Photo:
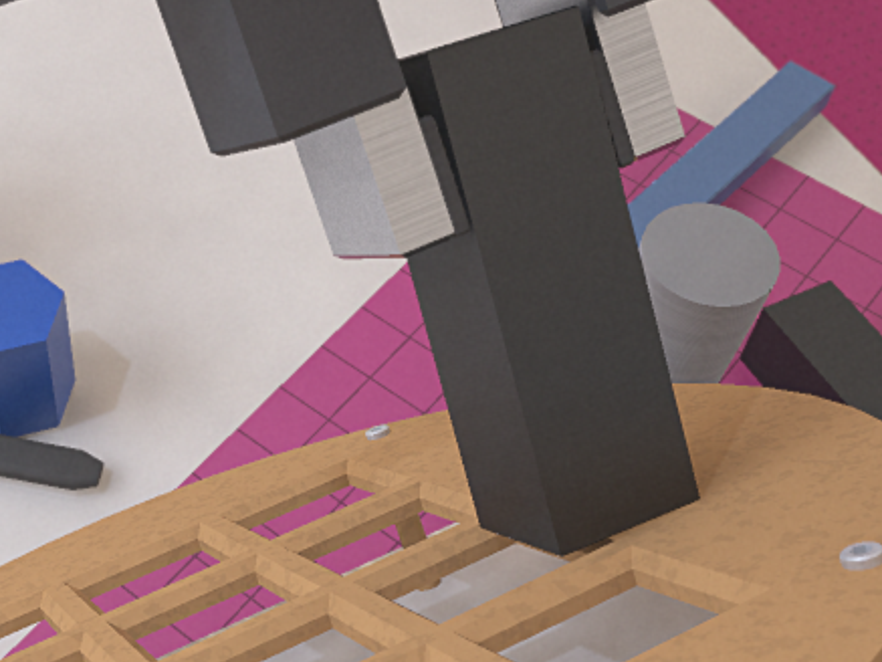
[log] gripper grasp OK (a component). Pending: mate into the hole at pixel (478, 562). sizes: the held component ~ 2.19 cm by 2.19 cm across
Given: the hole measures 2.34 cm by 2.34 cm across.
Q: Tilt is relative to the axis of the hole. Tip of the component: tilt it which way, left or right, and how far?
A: 2.5° to the right
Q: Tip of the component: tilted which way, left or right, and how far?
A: 2.5° to the left
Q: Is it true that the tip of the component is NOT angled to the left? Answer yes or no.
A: no
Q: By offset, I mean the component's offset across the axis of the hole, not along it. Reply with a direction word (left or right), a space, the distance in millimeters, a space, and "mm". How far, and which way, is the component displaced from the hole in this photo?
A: right 16.0 mm
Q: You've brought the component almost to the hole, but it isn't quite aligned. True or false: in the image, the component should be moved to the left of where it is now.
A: True
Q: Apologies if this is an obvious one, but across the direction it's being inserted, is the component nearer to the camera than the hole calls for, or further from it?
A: further
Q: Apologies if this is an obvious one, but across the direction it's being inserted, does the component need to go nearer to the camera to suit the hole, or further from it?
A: nearer
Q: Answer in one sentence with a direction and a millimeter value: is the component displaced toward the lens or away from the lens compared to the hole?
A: It is displaced 4.3 mm away from the lens.
